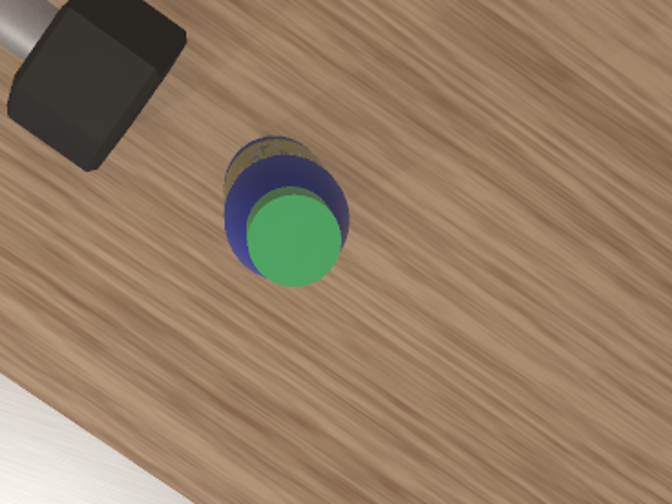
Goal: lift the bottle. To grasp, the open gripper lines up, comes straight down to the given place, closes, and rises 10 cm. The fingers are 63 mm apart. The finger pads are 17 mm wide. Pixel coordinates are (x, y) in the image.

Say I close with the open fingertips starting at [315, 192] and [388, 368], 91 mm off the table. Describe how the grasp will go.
A finger hits the bottle on the way in.
